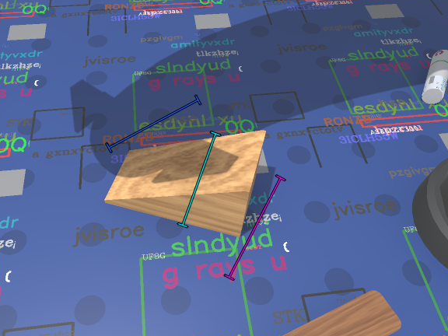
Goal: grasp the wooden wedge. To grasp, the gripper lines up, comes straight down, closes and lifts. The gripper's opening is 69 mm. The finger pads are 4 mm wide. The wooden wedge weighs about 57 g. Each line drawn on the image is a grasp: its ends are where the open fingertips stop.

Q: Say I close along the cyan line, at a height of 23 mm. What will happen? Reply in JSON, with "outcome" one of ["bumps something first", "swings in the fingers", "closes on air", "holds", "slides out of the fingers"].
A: {"outcome": "holds"}
